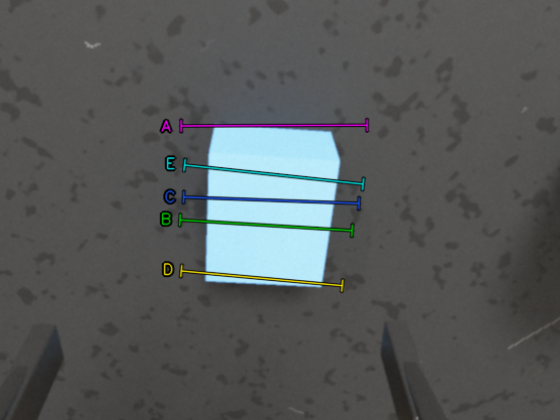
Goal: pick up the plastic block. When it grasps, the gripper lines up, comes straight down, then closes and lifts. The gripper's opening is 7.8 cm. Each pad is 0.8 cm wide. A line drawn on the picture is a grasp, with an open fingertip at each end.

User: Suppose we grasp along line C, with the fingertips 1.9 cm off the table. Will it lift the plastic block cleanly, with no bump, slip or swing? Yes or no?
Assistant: Yes
